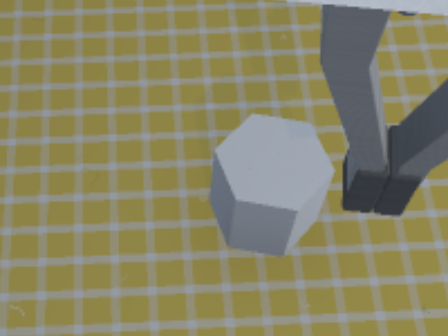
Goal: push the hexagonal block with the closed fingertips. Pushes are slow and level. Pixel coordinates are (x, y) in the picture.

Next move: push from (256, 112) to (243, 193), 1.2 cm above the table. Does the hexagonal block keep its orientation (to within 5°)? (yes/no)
no
